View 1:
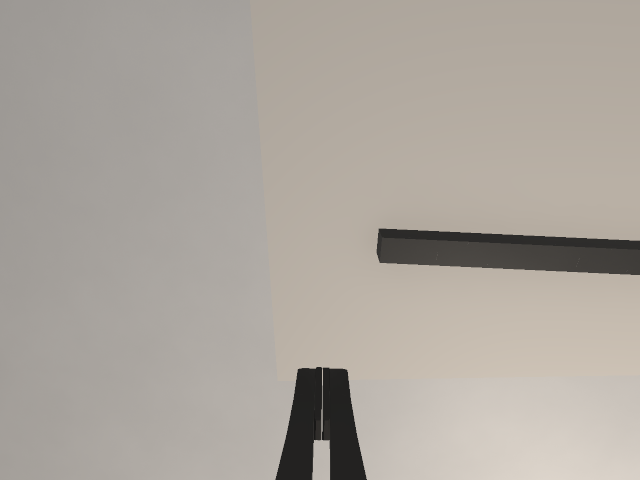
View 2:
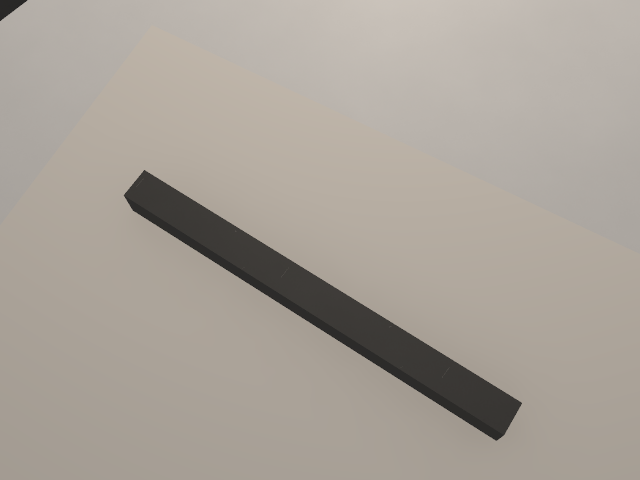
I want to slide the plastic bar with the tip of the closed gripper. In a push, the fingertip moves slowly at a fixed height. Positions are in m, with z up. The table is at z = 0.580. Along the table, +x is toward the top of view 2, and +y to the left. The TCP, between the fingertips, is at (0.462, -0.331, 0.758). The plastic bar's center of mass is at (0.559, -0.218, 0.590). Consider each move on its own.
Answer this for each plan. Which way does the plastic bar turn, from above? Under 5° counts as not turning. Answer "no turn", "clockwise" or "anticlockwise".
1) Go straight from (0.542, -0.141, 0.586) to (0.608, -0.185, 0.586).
clockwise
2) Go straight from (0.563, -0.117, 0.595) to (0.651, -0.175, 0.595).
clockwise
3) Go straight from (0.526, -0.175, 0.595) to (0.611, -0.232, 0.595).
clockwise
